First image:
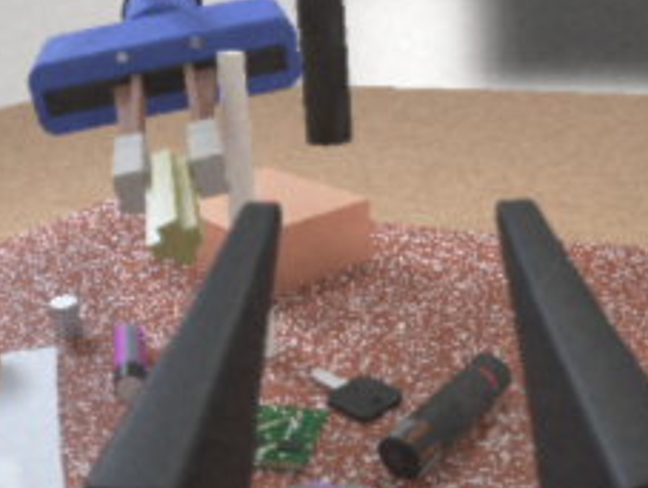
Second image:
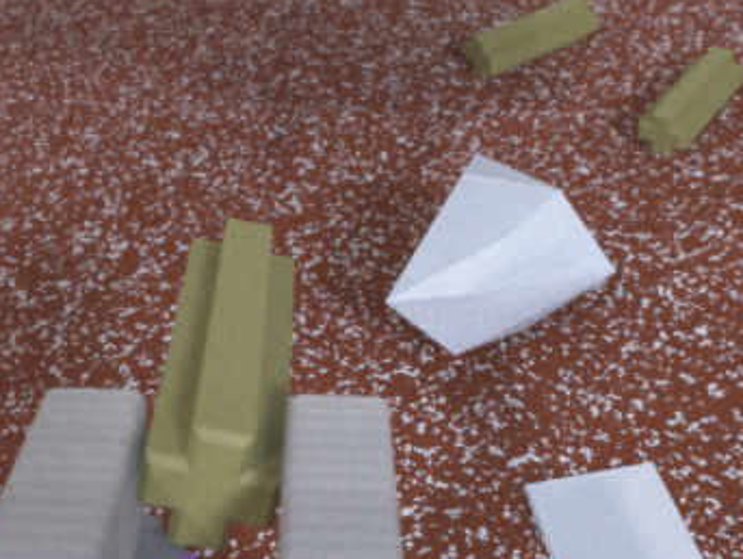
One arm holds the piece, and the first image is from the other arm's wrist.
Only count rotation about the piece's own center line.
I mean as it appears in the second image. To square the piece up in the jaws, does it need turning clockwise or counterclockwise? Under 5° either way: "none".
Counterclockwise
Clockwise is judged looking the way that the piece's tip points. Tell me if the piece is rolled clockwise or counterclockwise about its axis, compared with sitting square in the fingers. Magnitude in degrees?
Clockwise, 12°
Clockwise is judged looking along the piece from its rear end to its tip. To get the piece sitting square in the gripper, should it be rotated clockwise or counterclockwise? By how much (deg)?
Counterclockwise, 12°
